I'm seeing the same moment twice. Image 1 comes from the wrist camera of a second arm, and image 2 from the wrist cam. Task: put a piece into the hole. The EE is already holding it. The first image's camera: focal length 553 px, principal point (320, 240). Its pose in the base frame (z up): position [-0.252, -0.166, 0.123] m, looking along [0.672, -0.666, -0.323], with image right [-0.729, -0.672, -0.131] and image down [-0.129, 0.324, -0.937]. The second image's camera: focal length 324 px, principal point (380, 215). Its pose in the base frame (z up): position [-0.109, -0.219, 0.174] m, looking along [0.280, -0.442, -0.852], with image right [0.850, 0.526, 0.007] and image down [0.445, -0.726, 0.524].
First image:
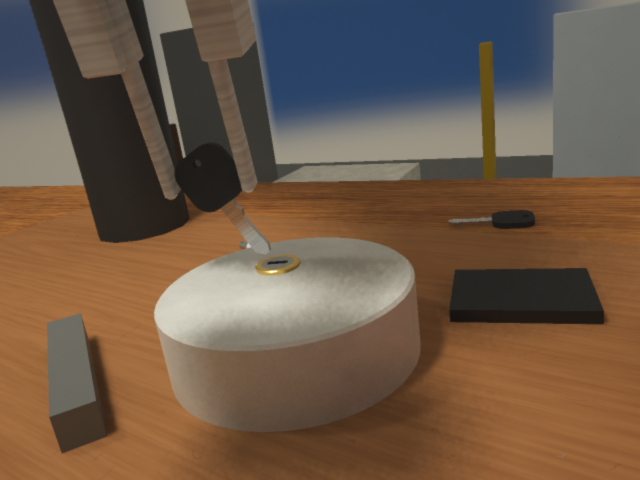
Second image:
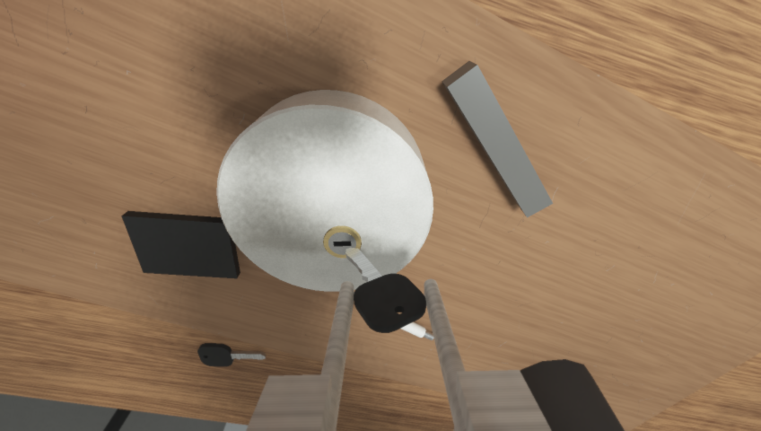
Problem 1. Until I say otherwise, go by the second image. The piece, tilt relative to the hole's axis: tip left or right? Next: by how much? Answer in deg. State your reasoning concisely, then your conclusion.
Tip at (348, 250)
50 mm back along its center line: (400, 314)
If it were straight, that would be at (338, 330)
The difference has a component of 60.0 px right
At about 2.55 px/mm, that's 60.0 / 2.55 = 23.5 mm
Its back end leans asin(23.5 / 50) = 28° that way, so its tip points left
So: 28 deg left

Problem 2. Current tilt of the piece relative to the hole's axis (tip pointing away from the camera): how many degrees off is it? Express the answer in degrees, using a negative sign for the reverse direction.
8

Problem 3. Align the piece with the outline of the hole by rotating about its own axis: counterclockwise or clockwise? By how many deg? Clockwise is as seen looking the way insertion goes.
1 deg counterclockwise
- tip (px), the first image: (268, 251)
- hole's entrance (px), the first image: (277, 262)
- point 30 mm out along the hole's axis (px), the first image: (266, 198)
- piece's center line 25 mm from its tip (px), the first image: (233, 207)
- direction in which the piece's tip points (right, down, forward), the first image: [0.59, 0.78, 0.21]
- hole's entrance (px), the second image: (342, 243)
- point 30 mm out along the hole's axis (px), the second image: (336, 283)
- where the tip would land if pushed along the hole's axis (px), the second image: (349, 244)
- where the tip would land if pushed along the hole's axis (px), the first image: (270, 262)

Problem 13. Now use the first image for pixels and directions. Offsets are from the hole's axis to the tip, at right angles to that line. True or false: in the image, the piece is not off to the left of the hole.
False

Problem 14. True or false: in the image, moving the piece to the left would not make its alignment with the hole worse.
False
